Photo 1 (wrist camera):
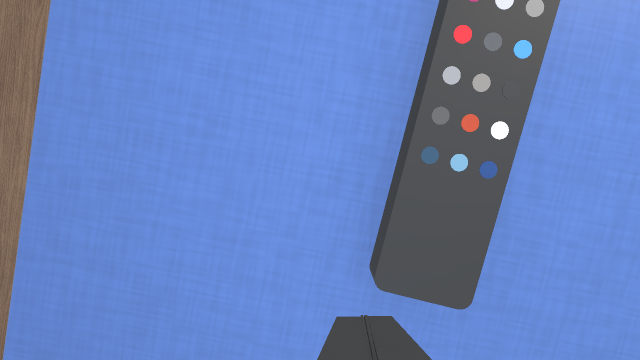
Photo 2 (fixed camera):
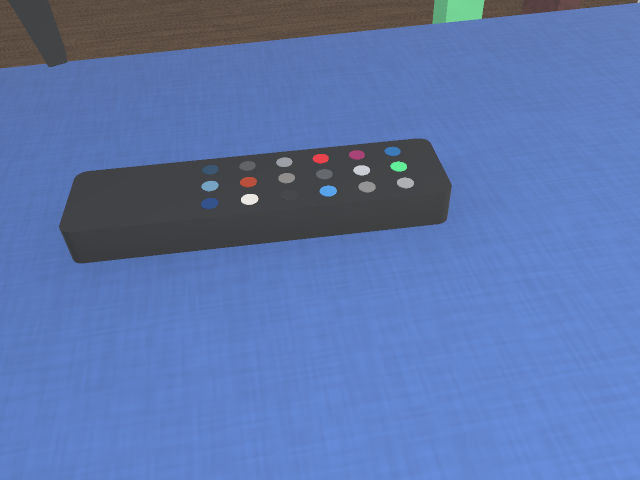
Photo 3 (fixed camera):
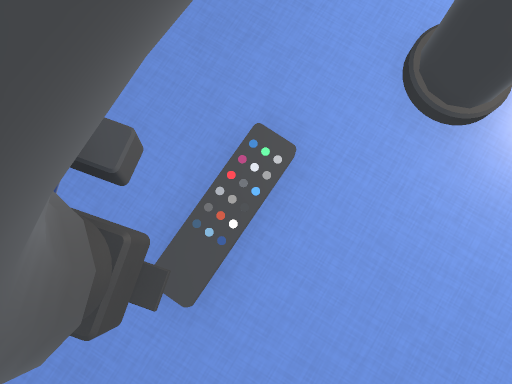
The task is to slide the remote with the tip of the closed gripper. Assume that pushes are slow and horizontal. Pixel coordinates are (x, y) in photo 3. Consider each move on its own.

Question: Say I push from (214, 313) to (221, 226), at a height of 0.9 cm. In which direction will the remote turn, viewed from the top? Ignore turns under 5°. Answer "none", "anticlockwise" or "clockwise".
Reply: clockwise

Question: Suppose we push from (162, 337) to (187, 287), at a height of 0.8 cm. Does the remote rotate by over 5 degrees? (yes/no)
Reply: no

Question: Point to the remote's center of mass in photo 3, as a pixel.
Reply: (224, 213)

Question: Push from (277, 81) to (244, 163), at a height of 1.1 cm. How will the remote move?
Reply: It slides along with almost no turn.

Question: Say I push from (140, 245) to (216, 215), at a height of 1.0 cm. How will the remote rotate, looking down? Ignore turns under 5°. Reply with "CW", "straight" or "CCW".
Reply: CCW

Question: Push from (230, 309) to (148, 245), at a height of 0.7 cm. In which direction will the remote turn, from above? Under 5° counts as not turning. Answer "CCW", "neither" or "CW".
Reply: CW

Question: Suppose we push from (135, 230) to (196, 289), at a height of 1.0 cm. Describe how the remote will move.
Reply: It slides, and turns counterclockwise by about 25° (seen from above).

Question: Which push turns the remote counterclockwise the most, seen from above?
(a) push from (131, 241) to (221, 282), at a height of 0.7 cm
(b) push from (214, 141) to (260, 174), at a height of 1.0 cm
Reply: (a)

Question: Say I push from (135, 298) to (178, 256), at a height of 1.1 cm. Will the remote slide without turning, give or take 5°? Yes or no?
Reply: Yes

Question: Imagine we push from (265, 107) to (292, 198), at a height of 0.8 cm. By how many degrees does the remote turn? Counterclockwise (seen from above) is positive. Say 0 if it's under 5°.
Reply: -27

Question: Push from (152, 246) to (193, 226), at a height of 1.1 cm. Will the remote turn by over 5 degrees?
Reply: Yes

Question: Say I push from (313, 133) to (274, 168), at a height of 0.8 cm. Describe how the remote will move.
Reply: It slides along with almost no turn.

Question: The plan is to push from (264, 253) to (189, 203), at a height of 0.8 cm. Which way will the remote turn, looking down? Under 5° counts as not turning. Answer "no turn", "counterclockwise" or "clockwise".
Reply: clockwise

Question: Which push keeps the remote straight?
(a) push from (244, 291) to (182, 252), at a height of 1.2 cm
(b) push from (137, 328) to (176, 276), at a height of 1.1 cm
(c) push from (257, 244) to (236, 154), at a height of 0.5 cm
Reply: (b)
